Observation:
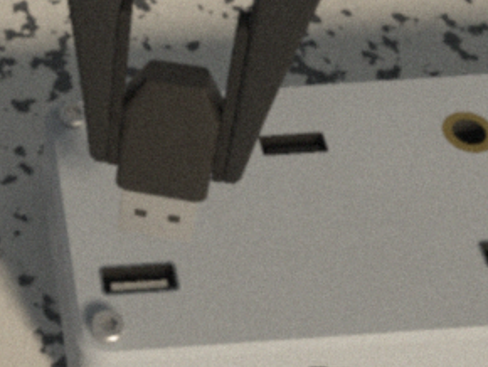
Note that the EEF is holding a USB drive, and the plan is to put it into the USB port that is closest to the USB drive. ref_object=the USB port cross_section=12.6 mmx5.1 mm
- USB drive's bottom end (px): x=155, y=226
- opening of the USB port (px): x=139, y=278
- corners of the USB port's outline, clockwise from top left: x=100, y=268, x=172, y=263, x=178, y=288, x=104, y=293
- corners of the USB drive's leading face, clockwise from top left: x=121, y=209, x=194, y=221, x=191, y=243, x=117, y=230
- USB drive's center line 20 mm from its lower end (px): x=167, y=147
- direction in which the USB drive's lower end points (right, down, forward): [0.02, 0.73, 0.69]
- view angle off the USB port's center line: 34°
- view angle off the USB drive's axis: 37°
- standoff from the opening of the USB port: 17 mm
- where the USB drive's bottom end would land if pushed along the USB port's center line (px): x=148, y=284
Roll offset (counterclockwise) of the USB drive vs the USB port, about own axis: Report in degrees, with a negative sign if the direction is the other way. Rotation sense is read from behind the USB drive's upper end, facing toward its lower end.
-17
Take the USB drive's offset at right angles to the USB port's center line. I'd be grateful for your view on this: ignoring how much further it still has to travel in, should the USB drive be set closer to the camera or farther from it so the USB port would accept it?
farther
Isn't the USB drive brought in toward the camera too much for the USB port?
Yes
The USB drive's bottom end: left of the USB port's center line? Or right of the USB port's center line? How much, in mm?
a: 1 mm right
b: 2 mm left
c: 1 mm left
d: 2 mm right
d
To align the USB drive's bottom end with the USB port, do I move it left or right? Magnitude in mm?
2 mm left
